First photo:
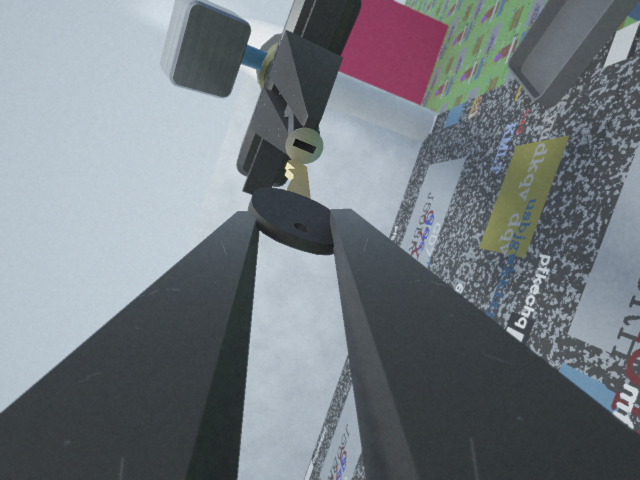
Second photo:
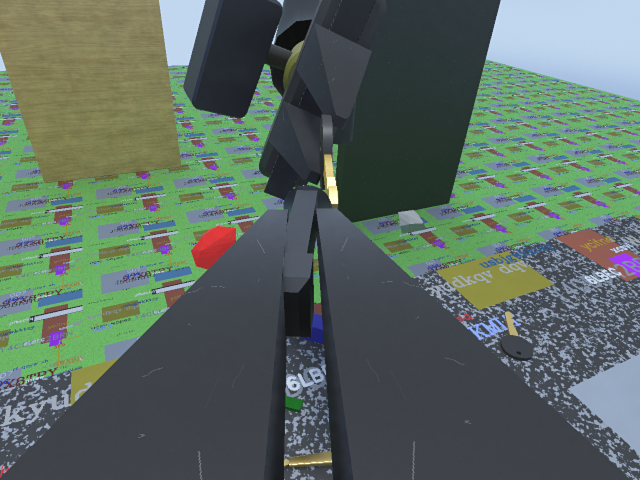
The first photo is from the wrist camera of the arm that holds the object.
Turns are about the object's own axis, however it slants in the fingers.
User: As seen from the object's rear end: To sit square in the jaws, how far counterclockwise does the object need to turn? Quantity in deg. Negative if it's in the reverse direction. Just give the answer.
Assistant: 23
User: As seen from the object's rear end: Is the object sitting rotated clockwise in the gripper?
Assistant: yes
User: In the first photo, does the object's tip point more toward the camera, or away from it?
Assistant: away
